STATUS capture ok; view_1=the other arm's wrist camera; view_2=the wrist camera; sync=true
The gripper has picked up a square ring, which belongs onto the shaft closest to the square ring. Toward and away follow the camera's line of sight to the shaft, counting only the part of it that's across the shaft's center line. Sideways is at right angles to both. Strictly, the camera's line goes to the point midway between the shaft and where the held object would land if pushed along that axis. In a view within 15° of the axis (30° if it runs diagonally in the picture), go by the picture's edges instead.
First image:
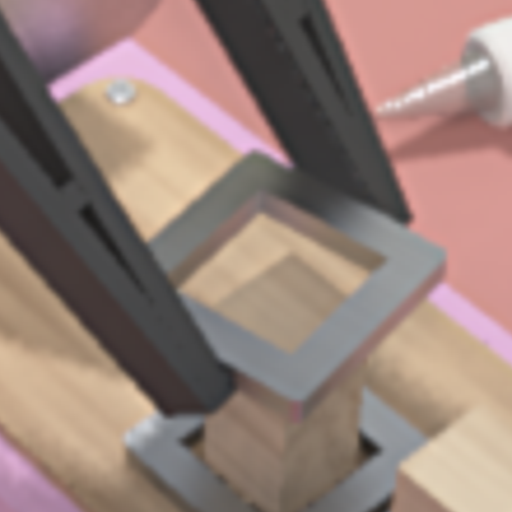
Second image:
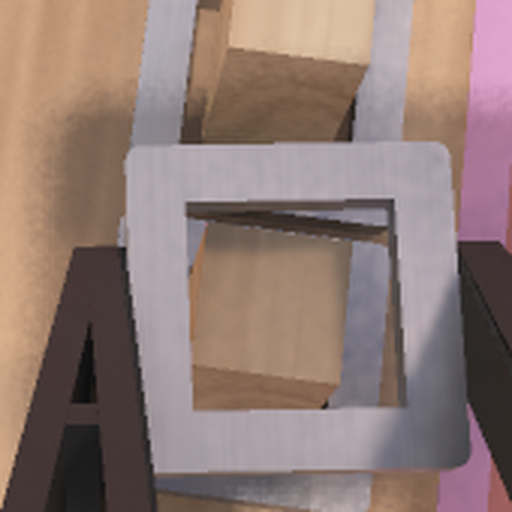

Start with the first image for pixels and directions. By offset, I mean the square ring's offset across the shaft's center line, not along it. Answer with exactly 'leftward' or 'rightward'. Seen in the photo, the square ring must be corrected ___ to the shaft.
rightward
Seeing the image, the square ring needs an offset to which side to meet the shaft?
The right
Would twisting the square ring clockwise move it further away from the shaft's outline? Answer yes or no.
No
